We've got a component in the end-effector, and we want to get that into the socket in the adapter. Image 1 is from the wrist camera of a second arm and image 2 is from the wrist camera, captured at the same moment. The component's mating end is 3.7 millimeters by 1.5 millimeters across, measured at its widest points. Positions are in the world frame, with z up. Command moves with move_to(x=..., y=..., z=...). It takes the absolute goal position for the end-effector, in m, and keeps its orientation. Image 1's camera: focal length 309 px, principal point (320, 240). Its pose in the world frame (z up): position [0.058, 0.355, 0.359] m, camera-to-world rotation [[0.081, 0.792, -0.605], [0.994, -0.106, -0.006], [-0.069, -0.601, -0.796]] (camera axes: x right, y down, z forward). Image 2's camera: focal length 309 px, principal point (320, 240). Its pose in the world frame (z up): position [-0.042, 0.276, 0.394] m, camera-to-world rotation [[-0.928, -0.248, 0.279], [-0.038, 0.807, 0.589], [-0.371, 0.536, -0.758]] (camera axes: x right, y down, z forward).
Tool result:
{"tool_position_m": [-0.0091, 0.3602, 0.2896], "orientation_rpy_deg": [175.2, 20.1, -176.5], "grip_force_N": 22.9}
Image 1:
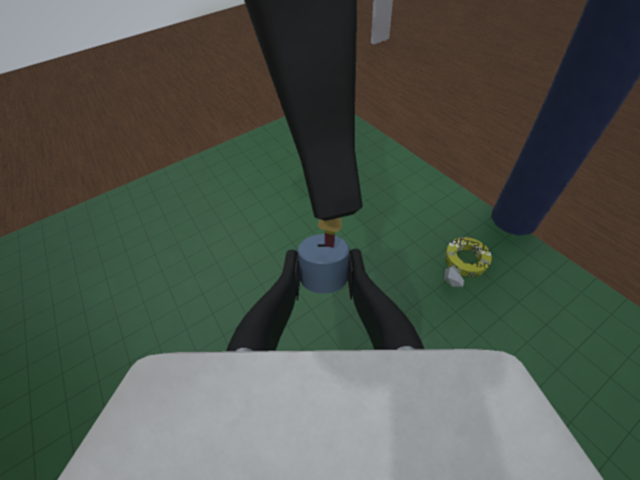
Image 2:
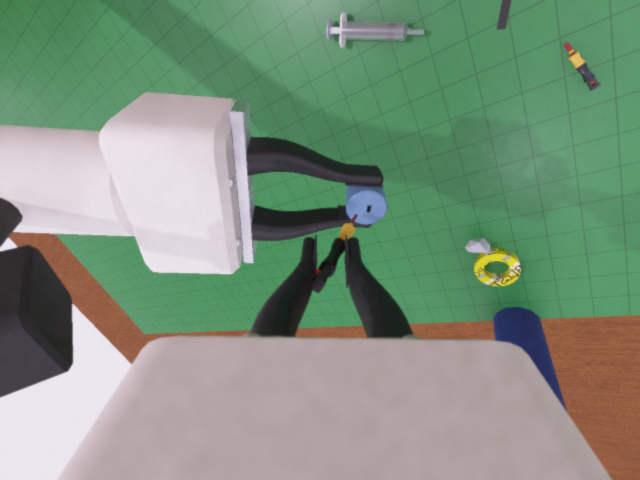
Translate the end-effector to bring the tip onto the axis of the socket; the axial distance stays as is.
move_to(x=-0.0158, y=0.3581, z=0.2874)
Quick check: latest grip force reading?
22.9 N
